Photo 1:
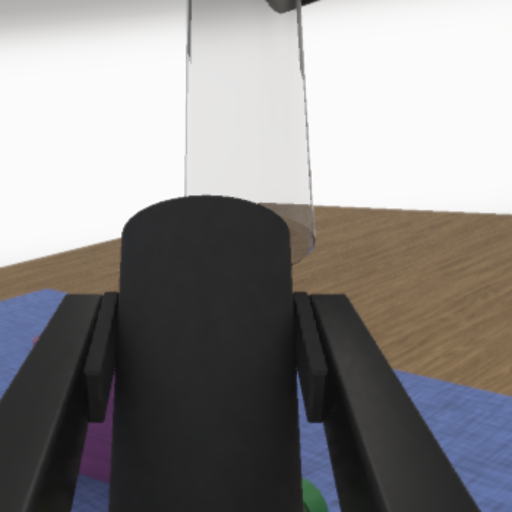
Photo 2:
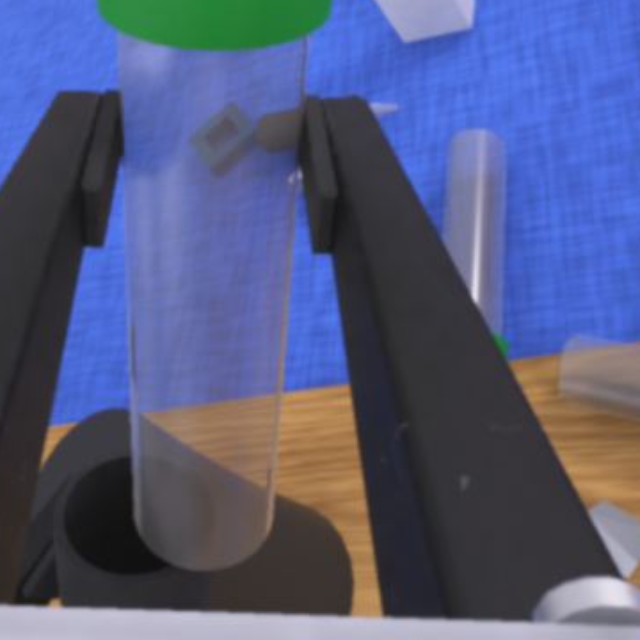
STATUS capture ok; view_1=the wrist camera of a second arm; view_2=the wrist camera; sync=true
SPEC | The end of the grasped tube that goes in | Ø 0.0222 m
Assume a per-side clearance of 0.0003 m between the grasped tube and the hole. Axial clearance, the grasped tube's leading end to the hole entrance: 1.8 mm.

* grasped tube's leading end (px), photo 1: [249, 250]
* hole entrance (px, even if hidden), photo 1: [205, 236]
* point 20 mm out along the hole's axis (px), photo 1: [205, 130]
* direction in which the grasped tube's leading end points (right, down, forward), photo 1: [0.00, 0.92, -0.38]
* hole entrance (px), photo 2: [134, 511]
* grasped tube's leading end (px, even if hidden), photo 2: [203, 512]
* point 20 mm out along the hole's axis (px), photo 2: [131, 423]
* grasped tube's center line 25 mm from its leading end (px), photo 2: [205, 399]
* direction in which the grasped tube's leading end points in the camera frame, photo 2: [-0.01, 0.87, 0.49]
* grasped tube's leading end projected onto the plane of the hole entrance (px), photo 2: [203, 519]
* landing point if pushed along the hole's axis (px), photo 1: [249, 260]
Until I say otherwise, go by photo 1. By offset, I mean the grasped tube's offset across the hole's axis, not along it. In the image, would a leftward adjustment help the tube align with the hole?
Yes
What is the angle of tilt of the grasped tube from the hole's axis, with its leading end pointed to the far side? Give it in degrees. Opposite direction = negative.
0.4
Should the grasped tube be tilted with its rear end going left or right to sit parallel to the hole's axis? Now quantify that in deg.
0.0 degrees
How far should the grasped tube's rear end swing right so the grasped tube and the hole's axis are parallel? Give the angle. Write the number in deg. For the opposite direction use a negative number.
0.0
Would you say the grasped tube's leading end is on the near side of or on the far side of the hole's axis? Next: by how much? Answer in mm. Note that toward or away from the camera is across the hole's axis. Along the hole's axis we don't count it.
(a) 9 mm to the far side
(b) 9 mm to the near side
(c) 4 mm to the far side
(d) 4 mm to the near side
a
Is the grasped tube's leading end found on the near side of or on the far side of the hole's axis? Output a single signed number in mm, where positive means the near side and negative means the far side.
-9
